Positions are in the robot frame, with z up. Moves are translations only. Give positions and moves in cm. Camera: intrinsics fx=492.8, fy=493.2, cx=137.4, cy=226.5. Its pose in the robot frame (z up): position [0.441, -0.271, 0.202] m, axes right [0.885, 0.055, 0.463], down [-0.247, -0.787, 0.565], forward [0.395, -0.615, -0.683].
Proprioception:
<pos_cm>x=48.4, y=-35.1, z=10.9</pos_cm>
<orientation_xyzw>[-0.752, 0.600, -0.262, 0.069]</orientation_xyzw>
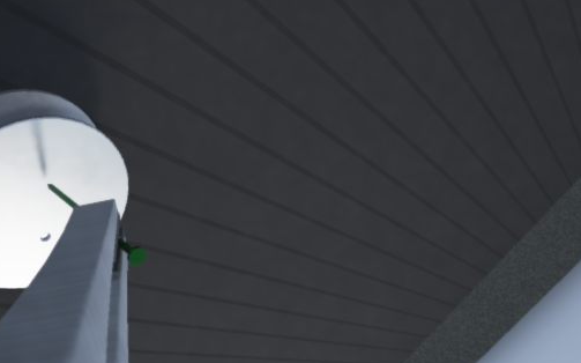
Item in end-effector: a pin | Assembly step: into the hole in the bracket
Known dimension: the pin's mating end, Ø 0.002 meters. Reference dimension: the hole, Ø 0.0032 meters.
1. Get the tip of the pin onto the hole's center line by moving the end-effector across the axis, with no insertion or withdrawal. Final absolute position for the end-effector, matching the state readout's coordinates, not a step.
x=48.2, y=-37.4, z=10.9
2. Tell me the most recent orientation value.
[-0.752, 0.600, -0.262, 0.069]
